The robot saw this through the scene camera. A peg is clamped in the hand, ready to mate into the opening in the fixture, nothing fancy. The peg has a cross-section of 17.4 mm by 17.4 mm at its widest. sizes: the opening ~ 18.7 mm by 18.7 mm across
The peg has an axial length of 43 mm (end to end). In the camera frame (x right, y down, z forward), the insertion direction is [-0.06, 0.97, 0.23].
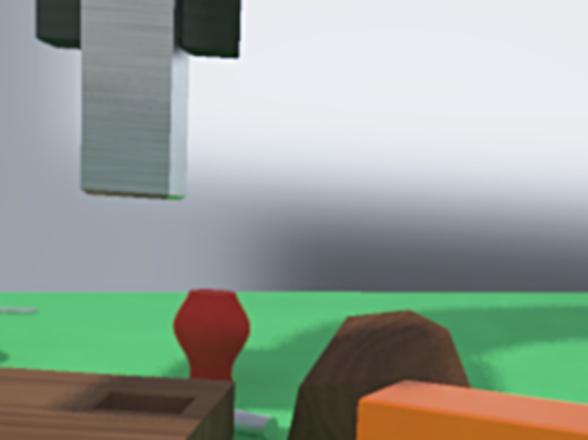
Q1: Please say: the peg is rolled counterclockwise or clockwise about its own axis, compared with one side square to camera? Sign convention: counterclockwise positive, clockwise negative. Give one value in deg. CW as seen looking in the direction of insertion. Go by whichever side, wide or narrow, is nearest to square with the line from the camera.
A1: -13
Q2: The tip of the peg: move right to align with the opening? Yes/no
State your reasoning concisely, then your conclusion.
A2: Leading end at (135, 197), opening at (143, 401)
Gap along the axis ≈ 42.5 mm
Pushed straight in, it lands at (134, 402)
Its miss has a component of 9.2 px left
Scale that way ≈ 4.83 px/mm
Offset = 9.2 / 4.83 = 1.9 mm
Final answer: yes
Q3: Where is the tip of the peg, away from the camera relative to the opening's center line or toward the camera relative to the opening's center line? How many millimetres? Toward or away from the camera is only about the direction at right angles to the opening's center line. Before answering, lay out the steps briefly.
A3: Leading end at (135, 197), opening at (143, 401)
Gap along the axis ≈ 42.5 mm
Pushed straight in, it lands at (134, 402)
Its miss has a component of 1.0 px toward the camera
Scale that way ≈ 1.01 px/mm
Offset = 1.0 / 1.01 = 1.0 mm
Final answer: 1.0 mm toward
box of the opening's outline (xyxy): [87, 389, 196, 413]
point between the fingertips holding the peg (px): (140, 49)
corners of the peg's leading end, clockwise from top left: (87, 194), (107, 195), (180, 200), (165, 199)
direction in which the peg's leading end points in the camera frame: [-0.06, 0.98, 0.20]
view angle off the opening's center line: 78 deg
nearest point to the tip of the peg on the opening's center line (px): (145, 198)
